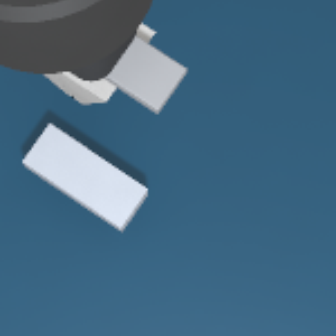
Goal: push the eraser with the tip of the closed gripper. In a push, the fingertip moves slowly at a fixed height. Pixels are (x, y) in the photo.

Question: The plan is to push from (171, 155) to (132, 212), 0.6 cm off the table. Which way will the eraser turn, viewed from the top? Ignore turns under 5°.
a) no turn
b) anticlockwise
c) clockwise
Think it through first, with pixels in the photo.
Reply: In the photo, it goes mostly down.
The center of mass is at (86, 178).
The push's line passes right of the center of mass.
Pushing down, right of the center of mass, turns it clockwise.
Answer: c
